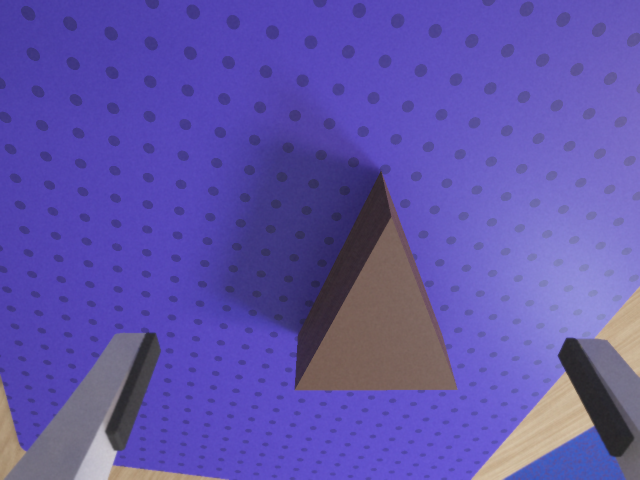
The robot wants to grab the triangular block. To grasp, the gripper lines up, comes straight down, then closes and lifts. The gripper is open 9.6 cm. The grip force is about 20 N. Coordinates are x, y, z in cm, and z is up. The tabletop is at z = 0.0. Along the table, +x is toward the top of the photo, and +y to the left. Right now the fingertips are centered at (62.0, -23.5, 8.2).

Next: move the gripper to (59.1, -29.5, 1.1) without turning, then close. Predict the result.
A finger hits the triangular block on the way in.
